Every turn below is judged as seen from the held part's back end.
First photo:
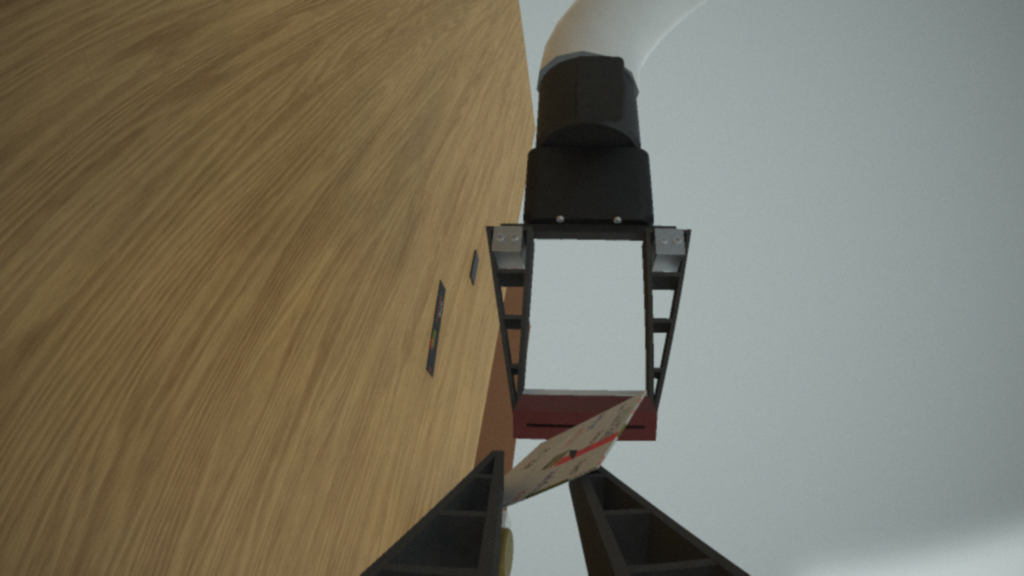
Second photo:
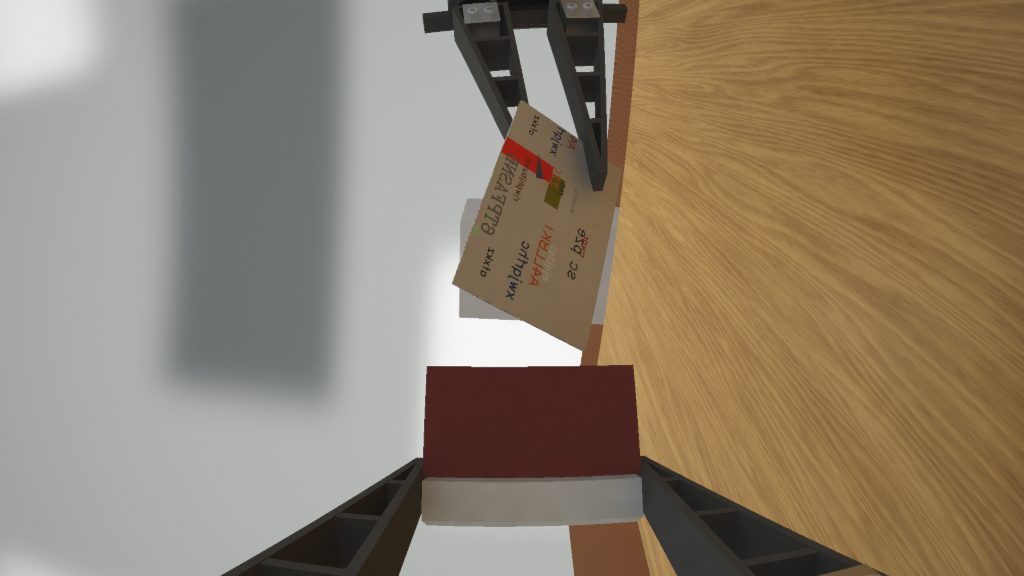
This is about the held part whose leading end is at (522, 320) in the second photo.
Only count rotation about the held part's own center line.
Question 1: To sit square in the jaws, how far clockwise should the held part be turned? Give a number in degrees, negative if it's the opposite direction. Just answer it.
32
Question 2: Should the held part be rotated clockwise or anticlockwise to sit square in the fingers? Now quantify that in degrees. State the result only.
clockwise, 32°
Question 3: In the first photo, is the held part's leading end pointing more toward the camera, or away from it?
away
